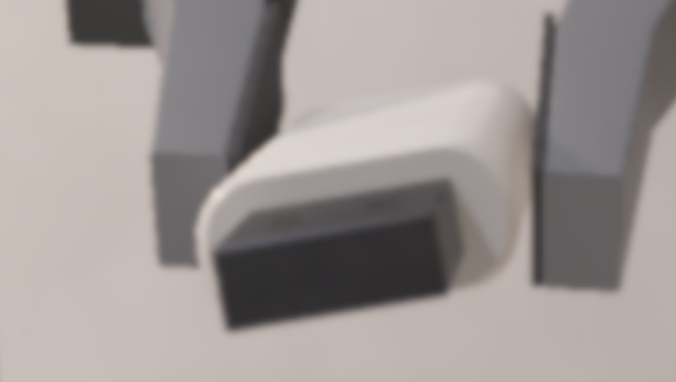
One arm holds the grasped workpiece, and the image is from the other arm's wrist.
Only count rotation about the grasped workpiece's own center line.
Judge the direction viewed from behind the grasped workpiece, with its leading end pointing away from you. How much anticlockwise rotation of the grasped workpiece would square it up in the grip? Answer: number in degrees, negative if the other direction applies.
+12
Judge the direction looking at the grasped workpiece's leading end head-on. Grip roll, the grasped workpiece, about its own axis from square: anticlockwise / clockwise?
Anticlockwise
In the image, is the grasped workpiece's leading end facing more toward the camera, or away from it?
Toward
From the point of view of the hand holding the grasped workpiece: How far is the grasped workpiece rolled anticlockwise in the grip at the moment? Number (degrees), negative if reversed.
-12
